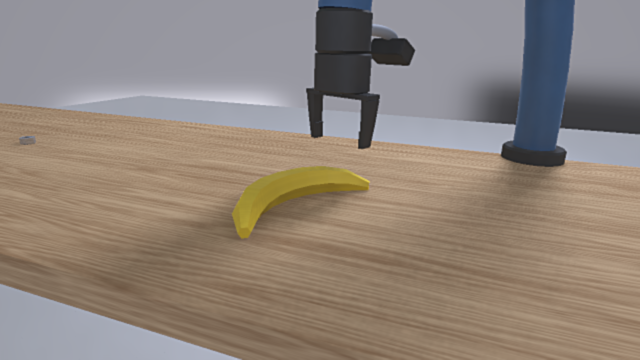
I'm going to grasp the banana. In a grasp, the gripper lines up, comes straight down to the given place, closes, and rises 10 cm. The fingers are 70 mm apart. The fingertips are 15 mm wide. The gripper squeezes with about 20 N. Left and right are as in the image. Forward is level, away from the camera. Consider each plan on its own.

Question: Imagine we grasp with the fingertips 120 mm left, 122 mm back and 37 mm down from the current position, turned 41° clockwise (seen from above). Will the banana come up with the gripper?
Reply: No.

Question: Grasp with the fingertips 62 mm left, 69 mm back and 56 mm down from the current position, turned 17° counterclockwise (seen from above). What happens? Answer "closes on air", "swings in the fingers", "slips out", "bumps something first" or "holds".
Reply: bumps something first

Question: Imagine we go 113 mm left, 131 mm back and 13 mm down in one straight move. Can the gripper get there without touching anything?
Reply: Yes
